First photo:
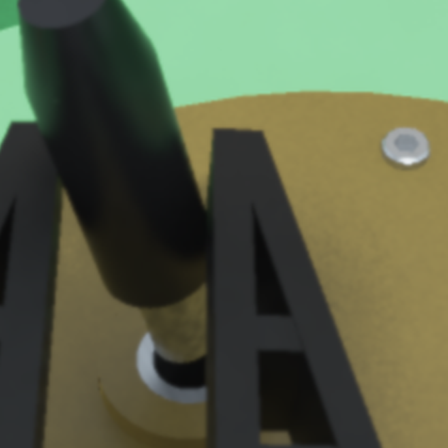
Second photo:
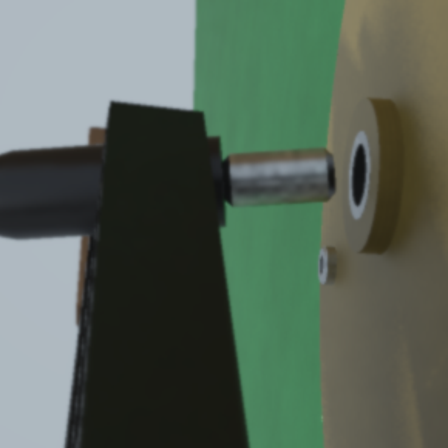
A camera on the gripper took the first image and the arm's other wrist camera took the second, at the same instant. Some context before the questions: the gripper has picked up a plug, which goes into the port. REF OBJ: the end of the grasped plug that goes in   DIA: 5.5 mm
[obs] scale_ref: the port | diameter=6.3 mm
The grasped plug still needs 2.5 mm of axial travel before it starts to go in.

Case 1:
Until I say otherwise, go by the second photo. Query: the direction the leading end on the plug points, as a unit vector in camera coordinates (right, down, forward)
[0.99, -0.07, -0.07]

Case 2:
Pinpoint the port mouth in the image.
(359, 175)

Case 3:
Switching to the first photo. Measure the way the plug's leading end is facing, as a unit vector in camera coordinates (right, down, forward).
[0.21, 0.66, 0.72]

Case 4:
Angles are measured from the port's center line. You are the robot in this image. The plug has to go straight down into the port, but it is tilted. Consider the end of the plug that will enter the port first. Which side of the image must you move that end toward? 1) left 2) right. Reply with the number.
1

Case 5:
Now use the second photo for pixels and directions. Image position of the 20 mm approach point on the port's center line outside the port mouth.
(158, 162)

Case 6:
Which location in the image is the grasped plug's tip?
(333, 173)

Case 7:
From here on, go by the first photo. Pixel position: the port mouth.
(189, 358)

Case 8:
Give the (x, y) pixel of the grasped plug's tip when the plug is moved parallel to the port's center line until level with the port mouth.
(187, 356)

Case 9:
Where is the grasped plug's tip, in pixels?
(186, 339)

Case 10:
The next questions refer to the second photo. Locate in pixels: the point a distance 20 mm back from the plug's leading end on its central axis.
(134, 187)

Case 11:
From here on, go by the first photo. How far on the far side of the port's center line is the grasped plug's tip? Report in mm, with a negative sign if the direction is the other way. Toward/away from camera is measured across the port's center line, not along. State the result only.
0.1

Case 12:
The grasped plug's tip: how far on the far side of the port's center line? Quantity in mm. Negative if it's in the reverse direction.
0.1

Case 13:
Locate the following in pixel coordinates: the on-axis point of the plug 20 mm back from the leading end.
(131, 184)

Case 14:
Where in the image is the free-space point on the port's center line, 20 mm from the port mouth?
(184, 203)

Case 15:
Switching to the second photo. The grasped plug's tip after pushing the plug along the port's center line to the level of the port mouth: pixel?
(358, 175)
